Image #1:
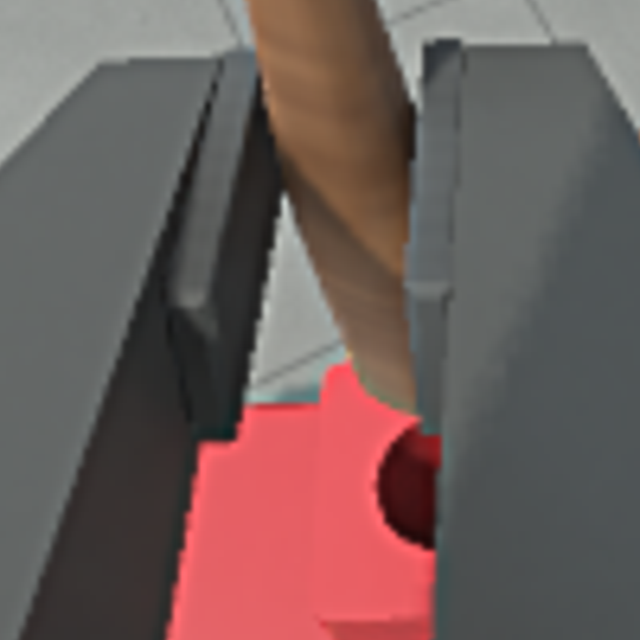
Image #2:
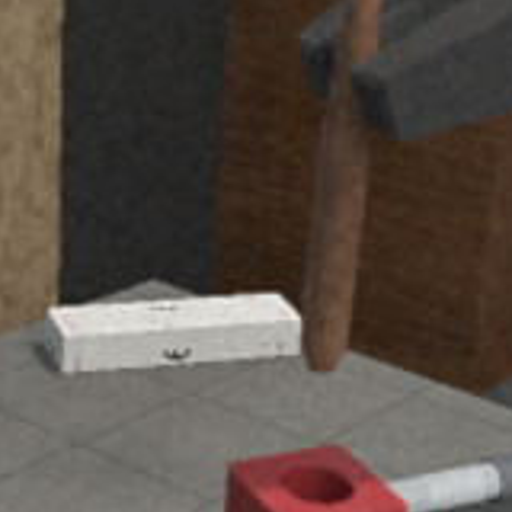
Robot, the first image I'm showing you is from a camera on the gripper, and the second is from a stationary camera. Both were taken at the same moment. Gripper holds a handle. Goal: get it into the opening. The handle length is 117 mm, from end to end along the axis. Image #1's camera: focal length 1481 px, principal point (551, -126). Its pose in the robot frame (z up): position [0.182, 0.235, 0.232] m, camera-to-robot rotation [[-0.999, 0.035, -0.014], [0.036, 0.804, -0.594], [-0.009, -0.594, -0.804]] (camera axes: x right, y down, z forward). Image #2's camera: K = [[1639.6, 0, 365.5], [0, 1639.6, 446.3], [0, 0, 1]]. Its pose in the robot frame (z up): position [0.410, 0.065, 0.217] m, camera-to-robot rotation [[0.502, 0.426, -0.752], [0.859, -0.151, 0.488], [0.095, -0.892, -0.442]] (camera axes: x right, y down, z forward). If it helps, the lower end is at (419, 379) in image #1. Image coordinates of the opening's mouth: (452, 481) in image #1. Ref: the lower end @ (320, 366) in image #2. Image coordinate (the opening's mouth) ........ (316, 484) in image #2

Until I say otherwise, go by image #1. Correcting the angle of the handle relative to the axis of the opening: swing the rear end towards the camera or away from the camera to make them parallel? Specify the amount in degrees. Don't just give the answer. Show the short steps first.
Lower end at (419, 379)
50 mm back along its center line: (344, 119)
If it were straight, that would be at (348, 98)
The difference has a component of 19.3 px towards the camera
At about 15.59 px/mm, that's 19.3 / 15.59 = 1.2 mm
Its rear end leans asin(1.2 / 50) = 1° that way, so its lower end points away from the camera
=> away, 1°
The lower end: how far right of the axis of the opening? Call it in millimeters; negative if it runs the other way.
-0.7
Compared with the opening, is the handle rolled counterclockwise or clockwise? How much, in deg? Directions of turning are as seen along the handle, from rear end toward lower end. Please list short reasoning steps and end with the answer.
Across its lower end, its midline runs from (387, 364) to (452, 394)
Matched to the opening, that would run from (383, 380) to (455, 377)
So it's rolled about 26° clockwise
=> clockwise, 26°
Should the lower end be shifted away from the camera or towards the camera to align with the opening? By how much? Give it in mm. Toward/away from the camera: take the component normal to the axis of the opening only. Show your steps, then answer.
Image #1: lower end at (419, 379), opening at (452, 481)
Image #2: lower end at (320, 366), opening at (316, 484)
Let g be the gap along the axis, d the offset away from image #1's camera, and s the offset to the right in image #1
s ≈ -0.7 mm
In image #1 it looks 8.5 mm out along the axis: 0.25 g + 0.97 d + 0.01 s = 8.5
In image #2 it looks 19.9 mm out along the axis: 0.89 g - 0.33 d + 0.32 s = 19.9
Solving: g = 23.6 mm, d = 2.7 mm
=> towards, 2.7 mm
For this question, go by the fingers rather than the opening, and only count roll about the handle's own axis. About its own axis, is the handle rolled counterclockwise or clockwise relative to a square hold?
clockwise
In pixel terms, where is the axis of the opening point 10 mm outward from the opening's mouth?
(445, 452)
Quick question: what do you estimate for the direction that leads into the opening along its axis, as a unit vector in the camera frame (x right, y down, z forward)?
[0.01, 0.59, 0.80]
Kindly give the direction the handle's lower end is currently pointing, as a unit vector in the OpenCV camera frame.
[0.01, 0.57, 0.82]
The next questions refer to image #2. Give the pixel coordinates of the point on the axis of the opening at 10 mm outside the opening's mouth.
(321, 433)
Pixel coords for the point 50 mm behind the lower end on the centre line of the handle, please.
(354, 70)
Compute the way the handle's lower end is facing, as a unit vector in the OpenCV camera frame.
[-0.12, 0.89, 0.43]
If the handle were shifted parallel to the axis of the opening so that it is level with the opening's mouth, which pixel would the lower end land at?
(308, 490)
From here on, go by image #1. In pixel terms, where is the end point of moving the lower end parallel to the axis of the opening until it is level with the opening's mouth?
(439, 457)
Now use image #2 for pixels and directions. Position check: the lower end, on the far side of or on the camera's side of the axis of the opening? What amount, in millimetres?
camera's side, 2.3 mm
